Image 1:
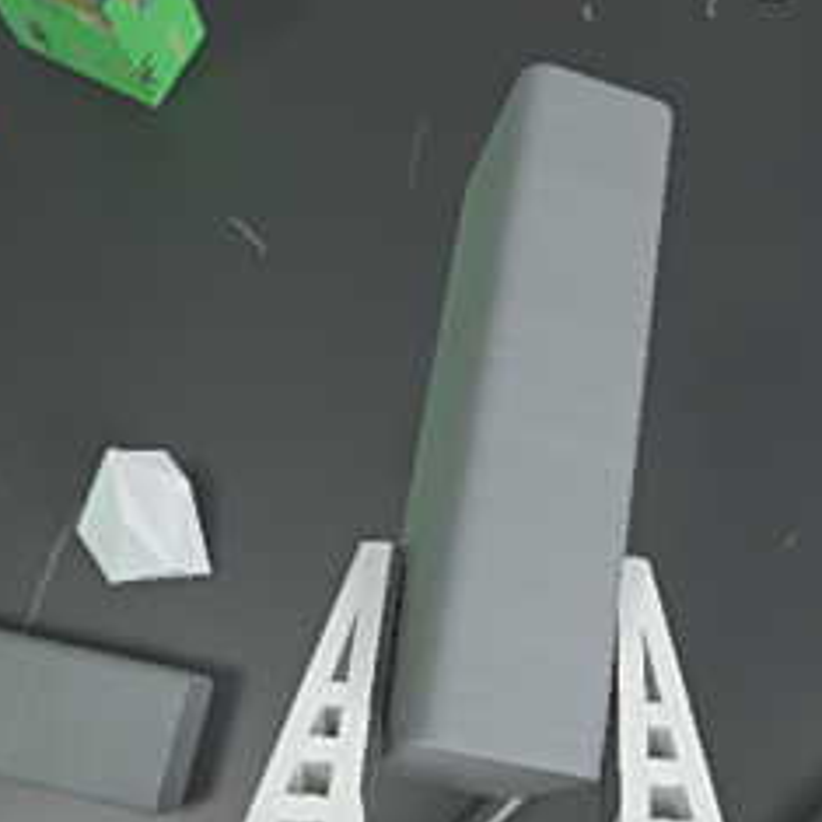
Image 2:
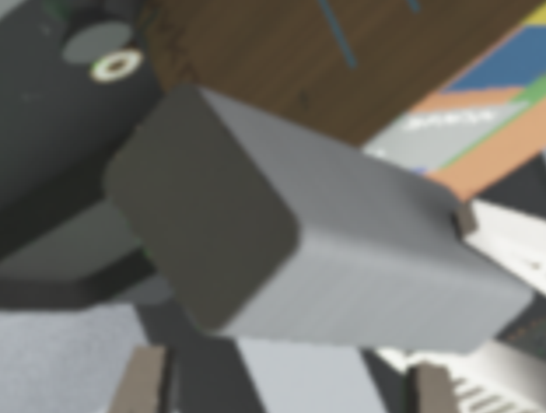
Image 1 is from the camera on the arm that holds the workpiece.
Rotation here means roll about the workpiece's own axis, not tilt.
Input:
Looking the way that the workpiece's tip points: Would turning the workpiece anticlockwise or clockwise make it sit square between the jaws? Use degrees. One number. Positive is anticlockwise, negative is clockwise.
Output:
16.4
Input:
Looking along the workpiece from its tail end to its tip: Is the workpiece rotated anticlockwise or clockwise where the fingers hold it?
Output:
Clockwise
